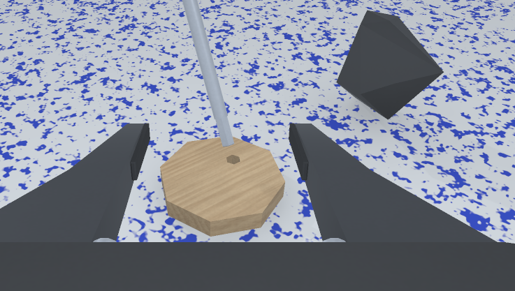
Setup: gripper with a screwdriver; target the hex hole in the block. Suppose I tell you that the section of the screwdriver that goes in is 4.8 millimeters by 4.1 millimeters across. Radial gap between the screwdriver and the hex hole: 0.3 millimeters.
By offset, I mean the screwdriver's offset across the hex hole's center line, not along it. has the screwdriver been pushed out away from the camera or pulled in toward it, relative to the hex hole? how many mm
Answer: pulled in toward the camera, 3.2 mm
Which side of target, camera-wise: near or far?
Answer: Near.
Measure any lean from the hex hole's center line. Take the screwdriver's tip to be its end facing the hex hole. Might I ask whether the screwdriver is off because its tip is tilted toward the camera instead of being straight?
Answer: Yes
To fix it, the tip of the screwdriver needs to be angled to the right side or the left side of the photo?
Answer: It needs to be angled to the left side.
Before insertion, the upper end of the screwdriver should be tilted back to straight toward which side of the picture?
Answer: Right
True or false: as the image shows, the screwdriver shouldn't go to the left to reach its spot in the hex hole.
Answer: True
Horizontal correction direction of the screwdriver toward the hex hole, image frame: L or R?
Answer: R
